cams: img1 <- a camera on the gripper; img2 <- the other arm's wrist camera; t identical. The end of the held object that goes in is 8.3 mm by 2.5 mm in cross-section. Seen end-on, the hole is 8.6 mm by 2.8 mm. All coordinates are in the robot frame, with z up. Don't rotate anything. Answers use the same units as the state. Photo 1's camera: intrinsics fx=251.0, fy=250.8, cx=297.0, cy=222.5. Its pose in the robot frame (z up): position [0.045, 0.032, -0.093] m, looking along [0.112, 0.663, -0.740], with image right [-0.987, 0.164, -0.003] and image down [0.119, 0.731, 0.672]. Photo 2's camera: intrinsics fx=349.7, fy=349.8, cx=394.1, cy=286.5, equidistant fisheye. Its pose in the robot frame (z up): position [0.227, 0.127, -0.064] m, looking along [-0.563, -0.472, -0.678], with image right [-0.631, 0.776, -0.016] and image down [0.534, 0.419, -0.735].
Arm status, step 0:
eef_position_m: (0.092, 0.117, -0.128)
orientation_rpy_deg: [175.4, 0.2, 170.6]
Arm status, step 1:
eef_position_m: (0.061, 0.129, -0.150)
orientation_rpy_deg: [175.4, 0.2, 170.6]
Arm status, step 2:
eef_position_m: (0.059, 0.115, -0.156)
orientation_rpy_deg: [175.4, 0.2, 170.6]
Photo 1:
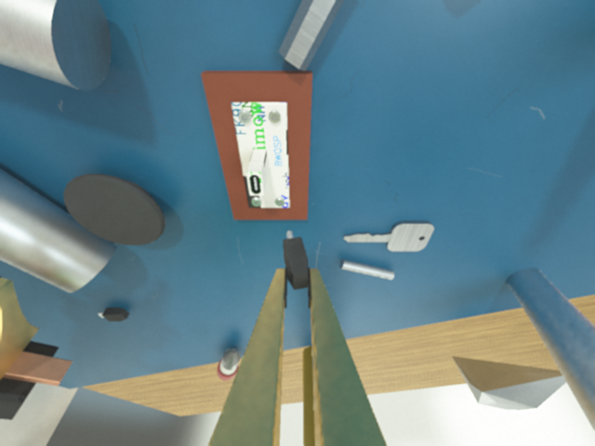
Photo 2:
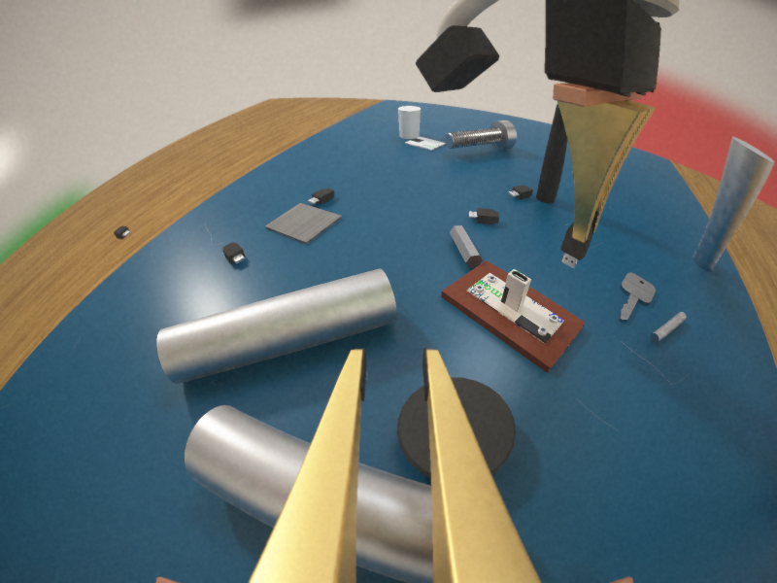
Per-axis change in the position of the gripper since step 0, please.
(-0.033, -0.002, -0.028)
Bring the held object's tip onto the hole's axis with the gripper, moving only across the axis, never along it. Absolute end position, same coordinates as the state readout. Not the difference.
(0.071, 0.093, -0.156)
